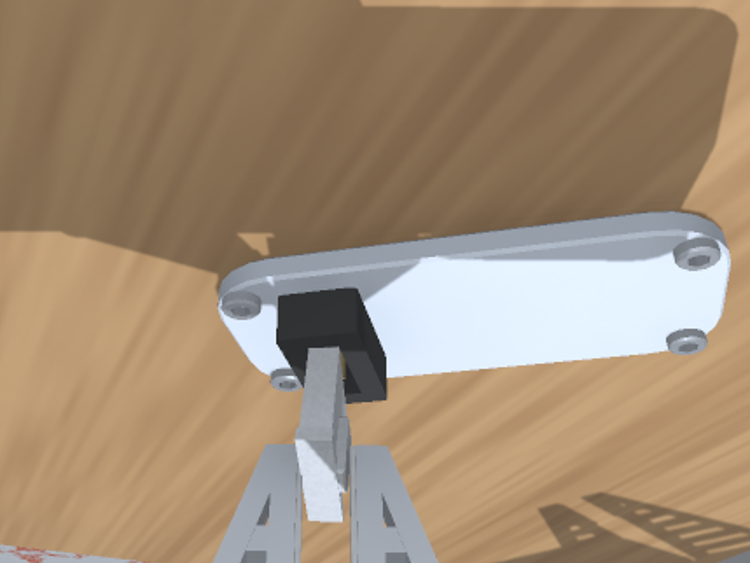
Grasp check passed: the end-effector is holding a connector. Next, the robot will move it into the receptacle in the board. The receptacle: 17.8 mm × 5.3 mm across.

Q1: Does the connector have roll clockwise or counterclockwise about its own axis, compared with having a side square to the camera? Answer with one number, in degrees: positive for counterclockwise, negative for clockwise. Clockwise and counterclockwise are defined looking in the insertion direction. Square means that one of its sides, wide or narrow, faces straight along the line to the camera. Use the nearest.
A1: 9
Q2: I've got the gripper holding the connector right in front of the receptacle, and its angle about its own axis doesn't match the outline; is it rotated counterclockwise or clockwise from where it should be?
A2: It's rotated 8° clockwise from where it should be.
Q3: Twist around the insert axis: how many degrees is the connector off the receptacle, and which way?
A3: 8°, clockwise
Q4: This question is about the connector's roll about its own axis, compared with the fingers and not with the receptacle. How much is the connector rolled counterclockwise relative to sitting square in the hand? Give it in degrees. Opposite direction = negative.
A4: 5
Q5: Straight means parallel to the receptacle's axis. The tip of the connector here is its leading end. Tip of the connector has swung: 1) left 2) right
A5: 2
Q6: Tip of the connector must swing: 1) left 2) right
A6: 1
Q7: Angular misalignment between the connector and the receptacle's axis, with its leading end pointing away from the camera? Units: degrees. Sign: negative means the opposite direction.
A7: 15
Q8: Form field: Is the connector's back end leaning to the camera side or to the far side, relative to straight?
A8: The back end leans 15° to the camera side.
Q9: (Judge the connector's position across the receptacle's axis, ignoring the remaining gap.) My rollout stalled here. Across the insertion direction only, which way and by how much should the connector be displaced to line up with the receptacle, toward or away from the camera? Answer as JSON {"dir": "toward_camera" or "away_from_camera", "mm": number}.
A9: {"dir": "away_from_camera", "mm": 7}
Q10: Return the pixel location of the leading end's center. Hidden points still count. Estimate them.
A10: [329, 384]
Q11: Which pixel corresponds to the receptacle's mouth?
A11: [334, 372]
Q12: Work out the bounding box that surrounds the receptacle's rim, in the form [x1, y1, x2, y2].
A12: [305, 345, 361, 395]
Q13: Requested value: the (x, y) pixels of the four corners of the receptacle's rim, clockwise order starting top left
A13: [305, 349], [338, 345], [361, 393], [331, 395]
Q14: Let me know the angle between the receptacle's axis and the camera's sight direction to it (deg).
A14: 65°
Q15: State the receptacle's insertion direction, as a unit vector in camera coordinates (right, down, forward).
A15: [0.02, -0.77, 0.64]
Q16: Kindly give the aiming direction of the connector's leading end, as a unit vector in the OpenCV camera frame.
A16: [0.09, -0.57, 0.82]
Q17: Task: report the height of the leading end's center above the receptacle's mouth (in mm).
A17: 5 mm
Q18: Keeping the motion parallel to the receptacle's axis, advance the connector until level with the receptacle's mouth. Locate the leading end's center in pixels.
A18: [329, 352]
